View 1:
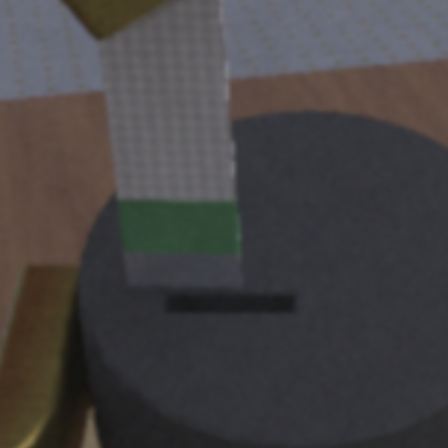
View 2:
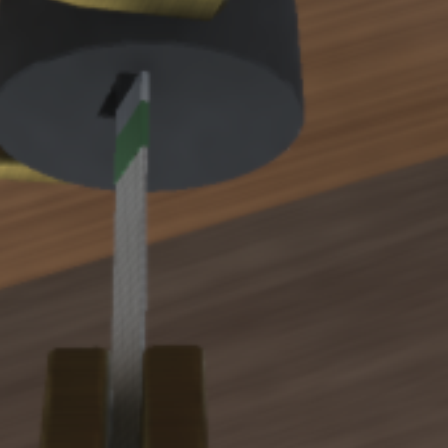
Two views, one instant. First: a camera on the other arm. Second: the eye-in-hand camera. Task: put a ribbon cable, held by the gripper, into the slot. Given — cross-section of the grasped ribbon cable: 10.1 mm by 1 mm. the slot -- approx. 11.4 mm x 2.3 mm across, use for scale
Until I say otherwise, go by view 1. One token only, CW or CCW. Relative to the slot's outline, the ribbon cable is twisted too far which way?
CW
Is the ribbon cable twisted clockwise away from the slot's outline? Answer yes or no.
Yes
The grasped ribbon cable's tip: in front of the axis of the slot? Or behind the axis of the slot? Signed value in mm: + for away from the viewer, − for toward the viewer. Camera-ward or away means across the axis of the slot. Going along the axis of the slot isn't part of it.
1.3
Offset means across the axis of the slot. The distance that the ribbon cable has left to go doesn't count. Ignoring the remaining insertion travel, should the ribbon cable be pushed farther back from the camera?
No.
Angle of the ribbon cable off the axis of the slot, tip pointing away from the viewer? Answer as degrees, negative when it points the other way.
1
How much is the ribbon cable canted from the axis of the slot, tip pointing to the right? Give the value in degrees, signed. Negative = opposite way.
1
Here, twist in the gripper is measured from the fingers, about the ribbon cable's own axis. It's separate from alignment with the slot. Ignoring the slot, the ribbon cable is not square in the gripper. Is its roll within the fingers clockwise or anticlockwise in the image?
Clockwise
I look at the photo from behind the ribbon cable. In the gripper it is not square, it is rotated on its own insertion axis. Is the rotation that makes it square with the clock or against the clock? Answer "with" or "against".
against
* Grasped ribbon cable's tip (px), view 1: (185, 282)
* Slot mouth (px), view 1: (229, 300)
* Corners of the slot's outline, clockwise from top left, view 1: (166, 291), (294, 291), (293, 310), (163, 310)
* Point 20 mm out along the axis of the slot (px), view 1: (220, 123)
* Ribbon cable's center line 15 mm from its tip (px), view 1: (172, 152)
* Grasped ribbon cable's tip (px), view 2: (132, 92)
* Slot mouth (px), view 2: (117, 96)
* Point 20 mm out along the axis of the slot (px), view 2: (115, 249)
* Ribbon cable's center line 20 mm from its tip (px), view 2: (129, 246)
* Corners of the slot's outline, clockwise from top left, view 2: (120, 73), (138, 75), (115, 118), (98, 116)
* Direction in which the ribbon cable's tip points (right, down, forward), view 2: [-0.02, -0.78, 0.62]
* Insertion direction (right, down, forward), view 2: [-0.03, -0.80, 0.61]
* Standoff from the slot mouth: 1.4 mm
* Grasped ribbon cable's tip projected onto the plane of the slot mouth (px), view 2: (132, 82)
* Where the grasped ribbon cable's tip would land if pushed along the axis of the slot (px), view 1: (186, 293)
